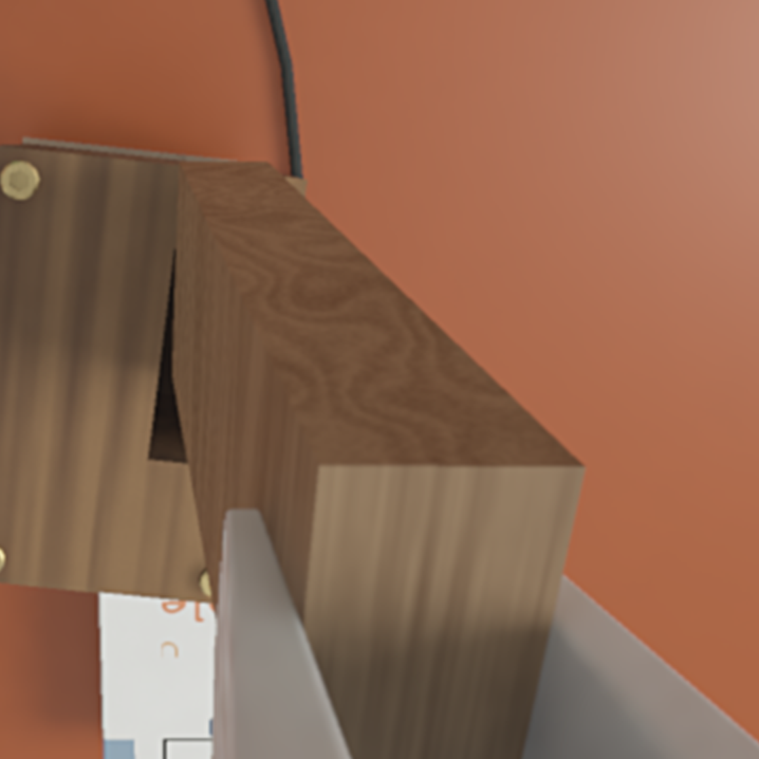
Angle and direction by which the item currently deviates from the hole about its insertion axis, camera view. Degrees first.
6° counterclockwise
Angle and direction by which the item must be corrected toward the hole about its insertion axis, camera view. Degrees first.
6° clockwise
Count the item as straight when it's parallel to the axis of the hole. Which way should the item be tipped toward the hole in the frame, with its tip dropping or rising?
dropping
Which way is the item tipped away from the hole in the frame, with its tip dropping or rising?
rising
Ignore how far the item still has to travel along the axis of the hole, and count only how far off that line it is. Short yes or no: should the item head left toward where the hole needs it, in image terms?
Yes
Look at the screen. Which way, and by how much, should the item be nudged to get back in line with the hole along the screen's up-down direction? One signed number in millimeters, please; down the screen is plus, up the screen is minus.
+17.3 mm
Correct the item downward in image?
Yes
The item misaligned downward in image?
No
